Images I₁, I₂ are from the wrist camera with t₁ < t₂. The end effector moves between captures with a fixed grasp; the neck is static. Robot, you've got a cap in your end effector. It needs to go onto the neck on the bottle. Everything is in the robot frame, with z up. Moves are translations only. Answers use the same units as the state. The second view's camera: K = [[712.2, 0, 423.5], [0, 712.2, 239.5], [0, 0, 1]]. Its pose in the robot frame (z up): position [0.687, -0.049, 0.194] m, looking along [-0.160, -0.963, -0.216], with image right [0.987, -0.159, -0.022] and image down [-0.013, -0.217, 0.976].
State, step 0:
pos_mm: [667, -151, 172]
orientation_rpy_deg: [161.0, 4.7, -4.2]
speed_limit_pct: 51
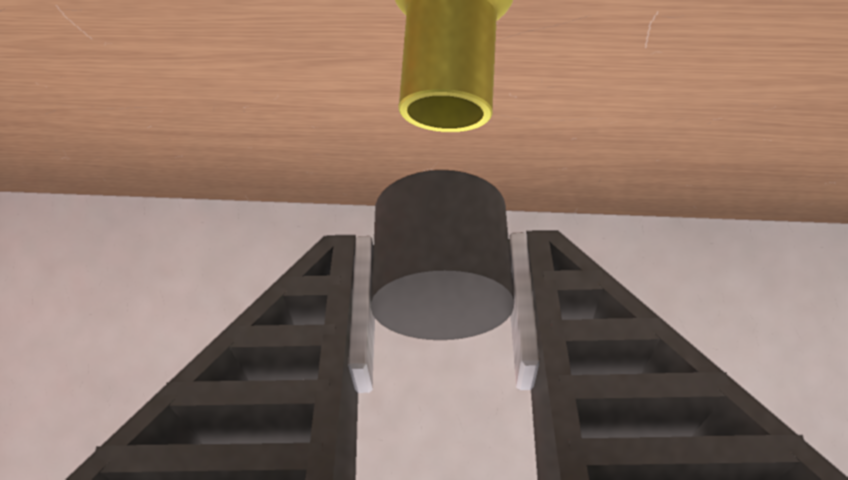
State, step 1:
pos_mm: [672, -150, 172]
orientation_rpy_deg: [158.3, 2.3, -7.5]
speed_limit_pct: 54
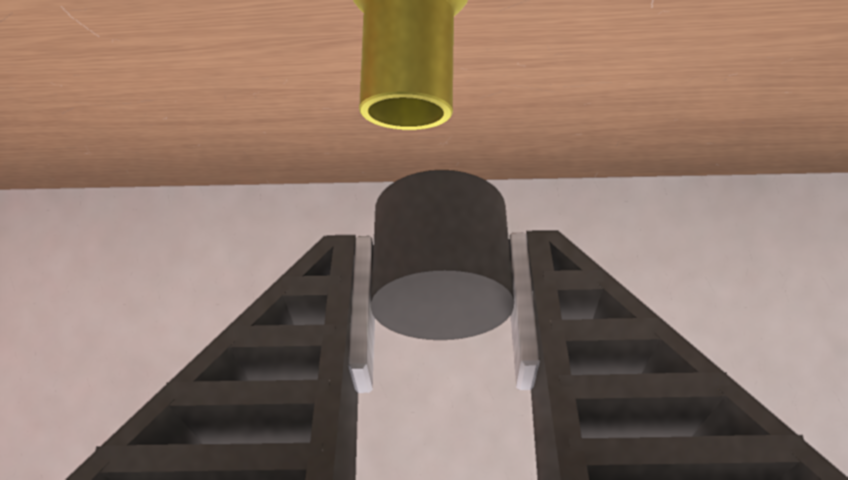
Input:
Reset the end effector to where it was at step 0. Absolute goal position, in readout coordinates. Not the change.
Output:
[667, -151, 172]
